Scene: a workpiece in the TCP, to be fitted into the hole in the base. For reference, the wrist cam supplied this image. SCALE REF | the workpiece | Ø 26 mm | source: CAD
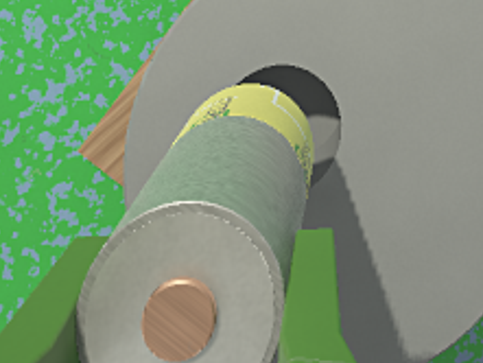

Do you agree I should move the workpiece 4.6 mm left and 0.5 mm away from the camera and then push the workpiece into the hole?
Not yet. That move goes the wrong way. Shift the workpiece 4.6 mm right and 0.5 mm away from the camera. Then guide it straight in.
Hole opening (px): (278, 131)
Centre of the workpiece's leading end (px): (246, 155)
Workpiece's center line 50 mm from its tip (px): (180, 315)
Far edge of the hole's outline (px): (255, 196)
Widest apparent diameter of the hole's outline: 136 px
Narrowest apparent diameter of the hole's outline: 124 px
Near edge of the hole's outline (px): (301, 68)
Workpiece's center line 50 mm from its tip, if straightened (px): (180, 315)
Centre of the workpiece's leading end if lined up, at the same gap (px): (267, 165)
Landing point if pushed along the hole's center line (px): (260, 121)
